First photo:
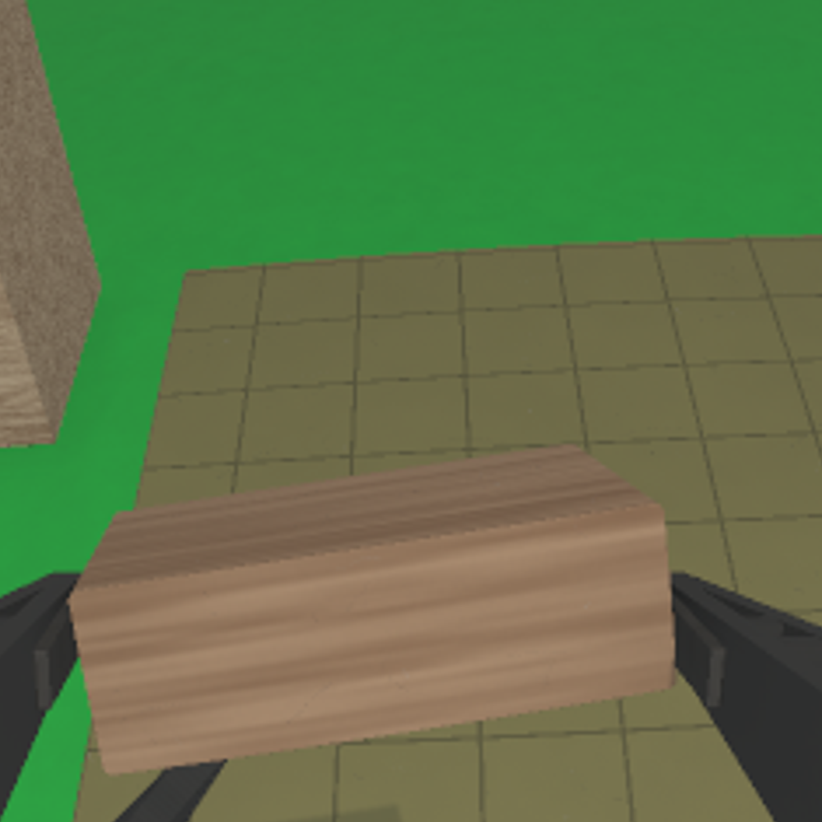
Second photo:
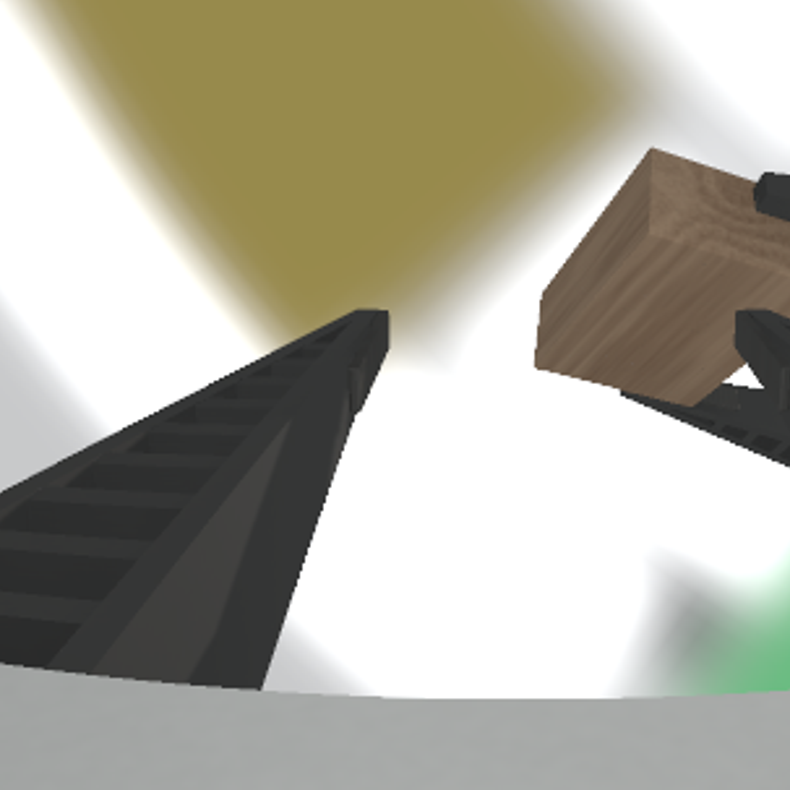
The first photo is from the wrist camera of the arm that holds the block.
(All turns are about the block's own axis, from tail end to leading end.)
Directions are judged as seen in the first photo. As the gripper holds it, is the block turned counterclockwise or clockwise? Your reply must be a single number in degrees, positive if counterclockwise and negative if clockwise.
8.4
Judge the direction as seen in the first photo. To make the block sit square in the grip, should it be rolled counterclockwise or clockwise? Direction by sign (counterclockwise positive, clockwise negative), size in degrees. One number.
-8.4
